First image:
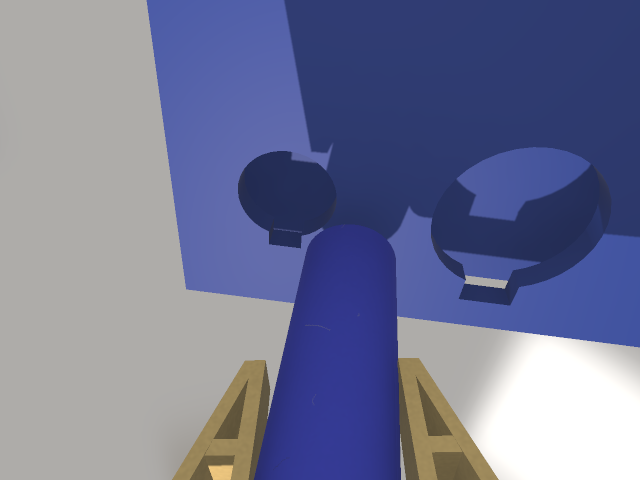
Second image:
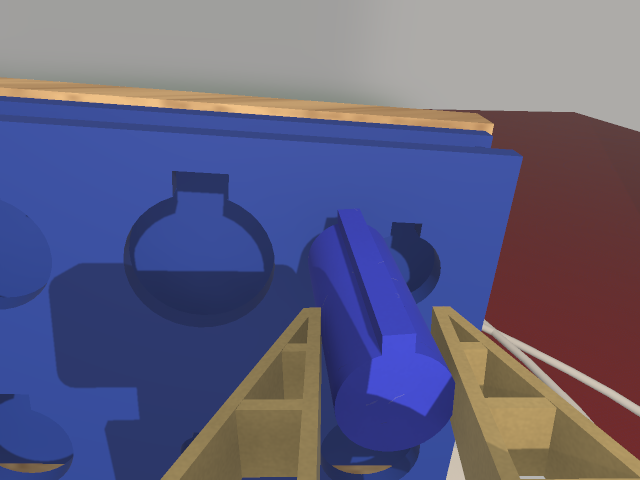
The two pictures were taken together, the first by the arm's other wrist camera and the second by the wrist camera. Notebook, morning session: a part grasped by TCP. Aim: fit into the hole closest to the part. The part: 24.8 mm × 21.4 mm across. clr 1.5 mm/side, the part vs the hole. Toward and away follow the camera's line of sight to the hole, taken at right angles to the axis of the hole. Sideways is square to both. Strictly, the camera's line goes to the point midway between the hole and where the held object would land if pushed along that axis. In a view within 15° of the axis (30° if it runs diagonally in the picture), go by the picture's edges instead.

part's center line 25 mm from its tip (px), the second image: [364, 308]
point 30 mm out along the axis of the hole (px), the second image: [424, 330]
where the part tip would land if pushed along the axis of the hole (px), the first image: [352, 234]
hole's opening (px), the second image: [399, 272]
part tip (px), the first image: [350, 261]
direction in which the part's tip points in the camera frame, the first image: [0.10, -0.60, 0.79]
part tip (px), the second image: [348, 259]
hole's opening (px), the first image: [287, 196]
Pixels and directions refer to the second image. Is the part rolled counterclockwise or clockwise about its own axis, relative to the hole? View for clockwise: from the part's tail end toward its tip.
counterclockwise
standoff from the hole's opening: 11 mm
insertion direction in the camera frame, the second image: [-0.08, -0.41, 0.91]
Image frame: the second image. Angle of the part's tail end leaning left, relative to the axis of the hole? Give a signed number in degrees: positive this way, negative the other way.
-1.1
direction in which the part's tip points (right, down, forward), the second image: [-0.10, -0.41, 0.91]
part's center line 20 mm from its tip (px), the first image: [343, 324]
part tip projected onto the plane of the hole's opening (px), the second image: [343, 242]
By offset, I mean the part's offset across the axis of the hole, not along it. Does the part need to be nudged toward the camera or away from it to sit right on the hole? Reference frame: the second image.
Away from it
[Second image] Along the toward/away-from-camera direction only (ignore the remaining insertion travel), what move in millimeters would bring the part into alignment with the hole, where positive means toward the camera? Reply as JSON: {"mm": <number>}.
{"mm": -15}
